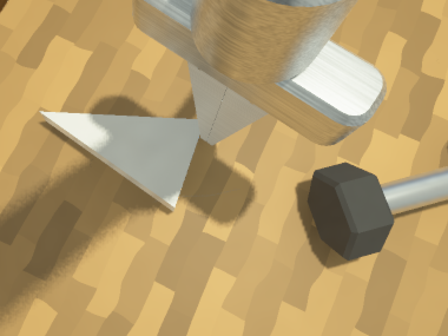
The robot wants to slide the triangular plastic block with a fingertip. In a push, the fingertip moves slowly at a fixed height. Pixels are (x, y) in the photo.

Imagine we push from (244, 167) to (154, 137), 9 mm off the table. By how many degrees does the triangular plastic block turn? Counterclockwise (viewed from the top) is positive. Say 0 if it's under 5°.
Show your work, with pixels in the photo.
In the photo, it goes mostly left.
The center of mass is at (139, 149).
The push's line passes above the center of mass.
Pushing left, above the center of mass, turns it counterclockwise.
Answer: 12
